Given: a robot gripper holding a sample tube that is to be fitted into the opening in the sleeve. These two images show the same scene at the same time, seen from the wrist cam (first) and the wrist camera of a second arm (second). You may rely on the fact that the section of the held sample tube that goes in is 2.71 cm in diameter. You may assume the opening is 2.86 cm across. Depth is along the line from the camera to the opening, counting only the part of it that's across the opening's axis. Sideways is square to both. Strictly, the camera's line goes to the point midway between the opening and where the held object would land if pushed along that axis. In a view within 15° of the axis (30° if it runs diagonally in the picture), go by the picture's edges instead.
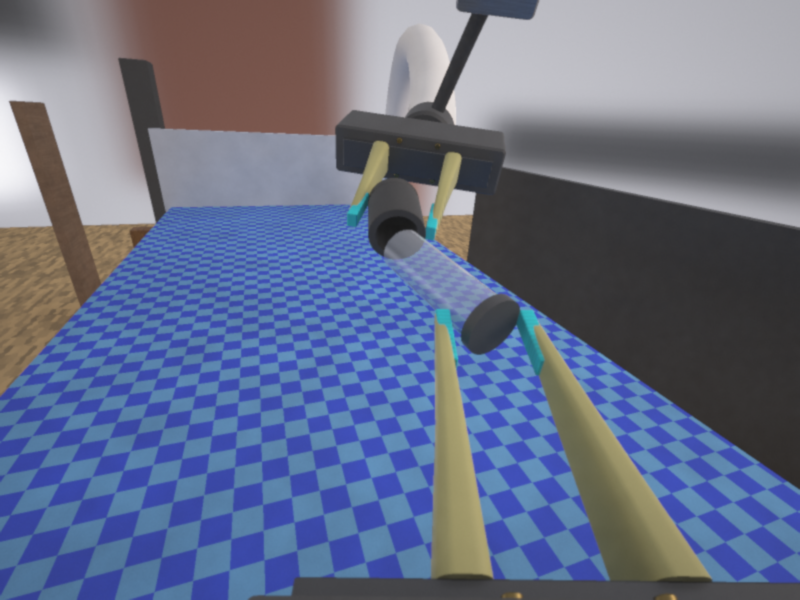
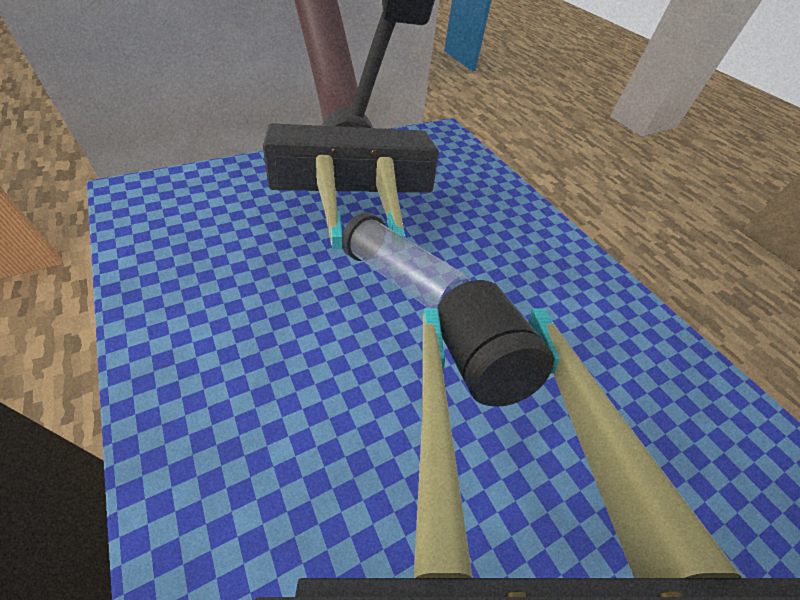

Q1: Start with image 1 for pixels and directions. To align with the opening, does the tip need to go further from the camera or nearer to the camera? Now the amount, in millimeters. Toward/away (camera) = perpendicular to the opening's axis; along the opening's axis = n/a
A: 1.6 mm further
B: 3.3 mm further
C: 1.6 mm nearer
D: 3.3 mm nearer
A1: C
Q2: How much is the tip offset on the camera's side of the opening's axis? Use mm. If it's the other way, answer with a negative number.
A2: -1.6
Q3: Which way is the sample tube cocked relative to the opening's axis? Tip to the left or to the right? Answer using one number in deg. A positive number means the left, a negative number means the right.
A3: 28
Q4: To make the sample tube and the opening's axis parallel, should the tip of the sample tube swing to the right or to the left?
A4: right
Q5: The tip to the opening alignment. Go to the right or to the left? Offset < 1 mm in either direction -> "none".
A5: left
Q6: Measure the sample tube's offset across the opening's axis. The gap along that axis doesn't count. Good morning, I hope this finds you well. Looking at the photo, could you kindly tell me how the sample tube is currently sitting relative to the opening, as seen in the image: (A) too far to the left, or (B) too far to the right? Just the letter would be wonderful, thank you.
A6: B
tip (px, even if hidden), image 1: (401, 249)
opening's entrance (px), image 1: (397, 235)
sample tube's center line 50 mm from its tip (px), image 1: (450, 290)
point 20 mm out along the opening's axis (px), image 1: (399, 253)
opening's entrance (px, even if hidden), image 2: (469, 310)
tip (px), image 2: (456, 298)
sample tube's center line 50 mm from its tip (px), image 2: (396, 258)
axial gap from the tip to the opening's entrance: 13.9 mm
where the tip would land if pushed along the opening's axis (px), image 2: (465, 313)
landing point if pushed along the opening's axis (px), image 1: (400, 237)
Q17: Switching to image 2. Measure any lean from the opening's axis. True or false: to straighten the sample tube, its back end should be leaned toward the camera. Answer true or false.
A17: false
